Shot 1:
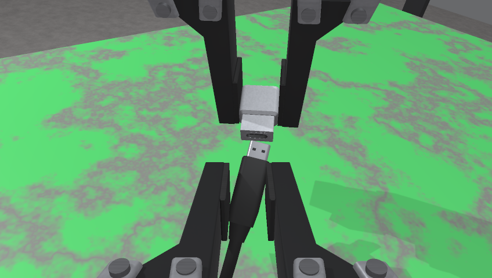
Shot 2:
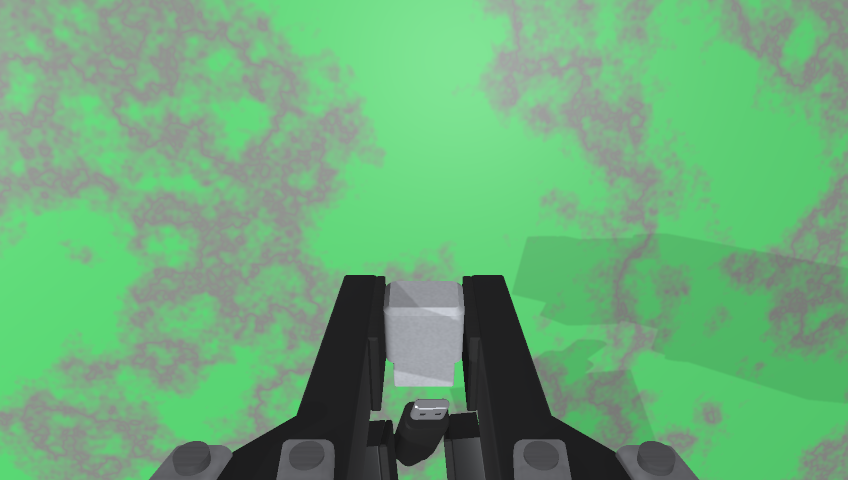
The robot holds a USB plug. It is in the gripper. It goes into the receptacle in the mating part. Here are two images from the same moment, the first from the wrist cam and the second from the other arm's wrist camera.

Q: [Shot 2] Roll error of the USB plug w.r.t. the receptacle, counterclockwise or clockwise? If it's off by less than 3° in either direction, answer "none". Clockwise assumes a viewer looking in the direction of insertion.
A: clockwise

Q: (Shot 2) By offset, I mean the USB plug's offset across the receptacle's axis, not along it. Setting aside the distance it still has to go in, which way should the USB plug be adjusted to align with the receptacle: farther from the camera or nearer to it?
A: Farther

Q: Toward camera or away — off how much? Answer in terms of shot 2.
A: 4.0 mm toward the camera.

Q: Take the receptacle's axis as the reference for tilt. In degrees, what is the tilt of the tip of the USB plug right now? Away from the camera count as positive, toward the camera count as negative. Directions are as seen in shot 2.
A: -17°

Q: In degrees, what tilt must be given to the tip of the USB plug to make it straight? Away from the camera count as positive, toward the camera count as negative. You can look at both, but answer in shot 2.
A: +17°

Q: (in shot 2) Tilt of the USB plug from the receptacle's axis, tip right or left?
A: right

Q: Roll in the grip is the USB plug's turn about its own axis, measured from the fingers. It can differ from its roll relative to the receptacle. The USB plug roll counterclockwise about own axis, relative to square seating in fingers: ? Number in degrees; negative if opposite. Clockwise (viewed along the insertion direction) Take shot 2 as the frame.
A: -1
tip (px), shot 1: (260, 143)
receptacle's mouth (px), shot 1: (256, 136)
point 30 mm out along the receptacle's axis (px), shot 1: (250, 204)
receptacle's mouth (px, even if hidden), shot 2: (424, 373)
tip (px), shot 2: (432, 403)
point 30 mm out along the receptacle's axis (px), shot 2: (424, 451)
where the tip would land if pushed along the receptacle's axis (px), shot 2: (432, 386)
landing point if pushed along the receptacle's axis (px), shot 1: (261, 130)
